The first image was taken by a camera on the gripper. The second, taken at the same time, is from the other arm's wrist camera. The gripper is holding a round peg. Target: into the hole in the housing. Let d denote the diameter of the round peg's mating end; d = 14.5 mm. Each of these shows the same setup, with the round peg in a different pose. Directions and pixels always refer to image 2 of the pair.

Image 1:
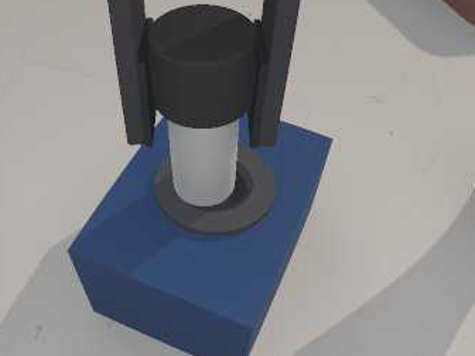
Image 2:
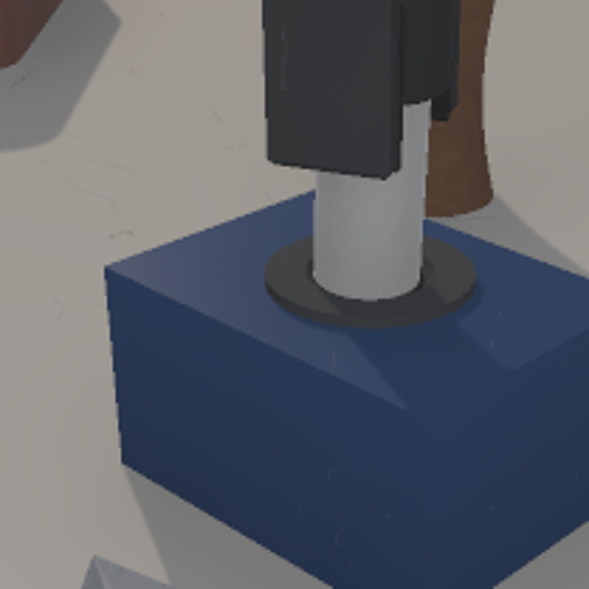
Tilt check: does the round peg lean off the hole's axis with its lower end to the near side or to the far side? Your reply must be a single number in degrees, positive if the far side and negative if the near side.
2
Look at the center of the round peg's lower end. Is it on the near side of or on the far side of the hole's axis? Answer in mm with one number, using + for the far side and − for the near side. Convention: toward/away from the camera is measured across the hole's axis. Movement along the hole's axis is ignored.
-3
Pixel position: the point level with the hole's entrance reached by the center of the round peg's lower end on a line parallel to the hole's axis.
[366, 277]

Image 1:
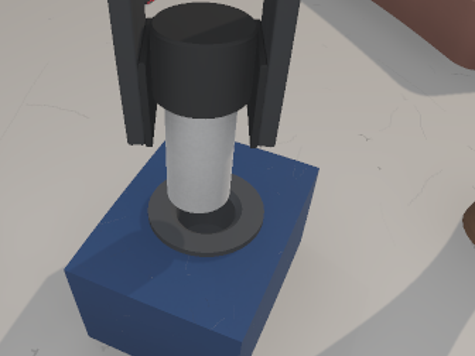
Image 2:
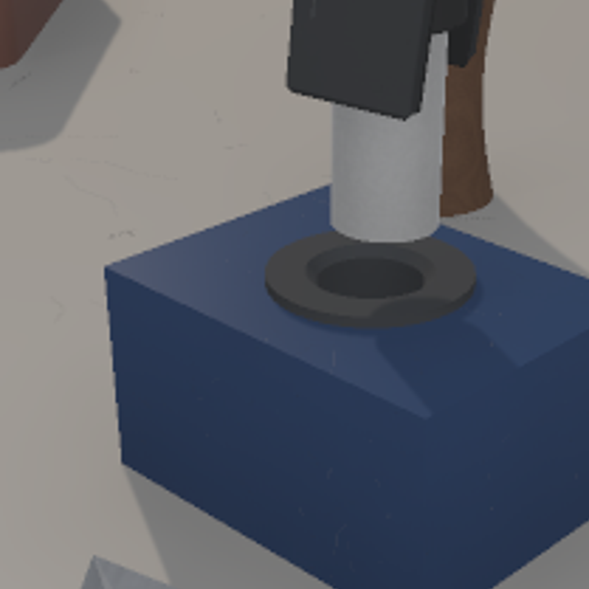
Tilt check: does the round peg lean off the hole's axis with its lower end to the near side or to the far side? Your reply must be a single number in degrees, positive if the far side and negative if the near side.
-1
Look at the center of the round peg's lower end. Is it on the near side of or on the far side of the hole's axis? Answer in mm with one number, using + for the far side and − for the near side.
-3
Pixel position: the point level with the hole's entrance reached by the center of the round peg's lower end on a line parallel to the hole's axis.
[384, 278]

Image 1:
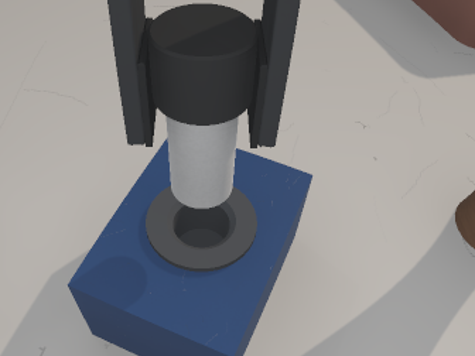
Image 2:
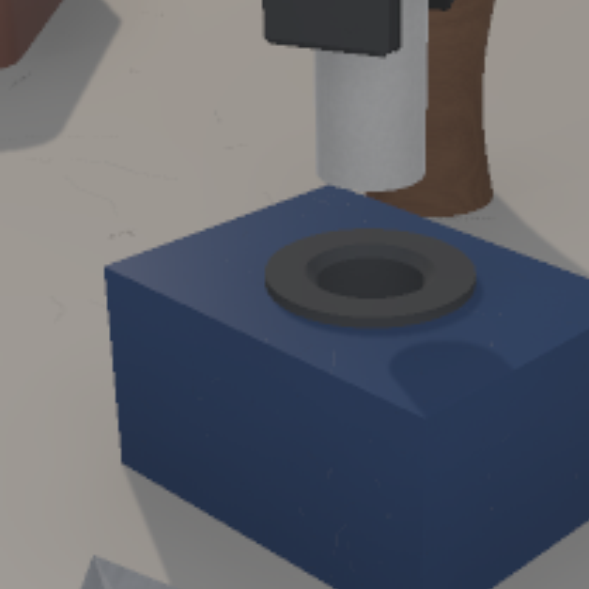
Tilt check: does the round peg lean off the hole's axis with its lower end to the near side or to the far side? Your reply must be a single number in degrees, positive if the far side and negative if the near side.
0
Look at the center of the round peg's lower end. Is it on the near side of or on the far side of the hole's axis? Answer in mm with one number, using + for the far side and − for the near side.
0
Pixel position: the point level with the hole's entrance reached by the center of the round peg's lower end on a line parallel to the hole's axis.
[370, 270]

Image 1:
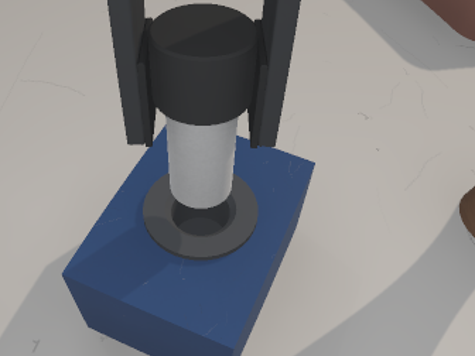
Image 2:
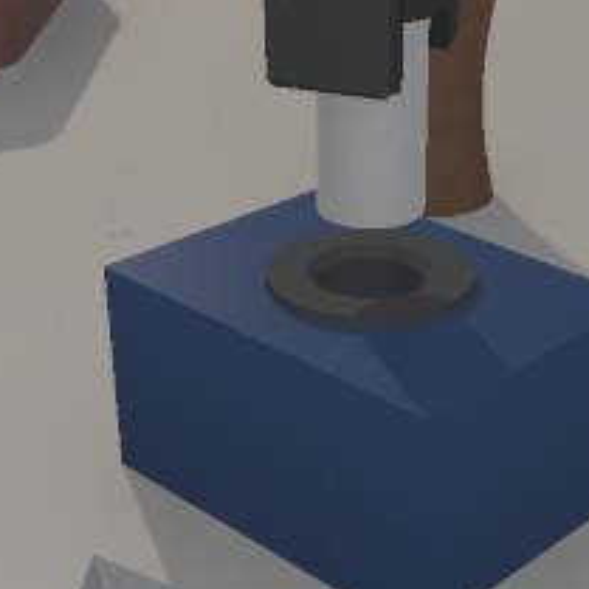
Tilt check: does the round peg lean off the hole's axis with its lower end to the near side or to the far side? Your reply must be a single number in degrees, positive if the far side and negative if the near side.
0
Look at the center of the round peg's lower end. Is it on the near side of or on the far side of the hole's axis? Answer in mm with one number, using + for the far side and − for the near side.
0
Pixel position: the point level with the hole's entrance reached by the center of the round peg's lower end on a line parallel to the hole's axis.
[370, 270]
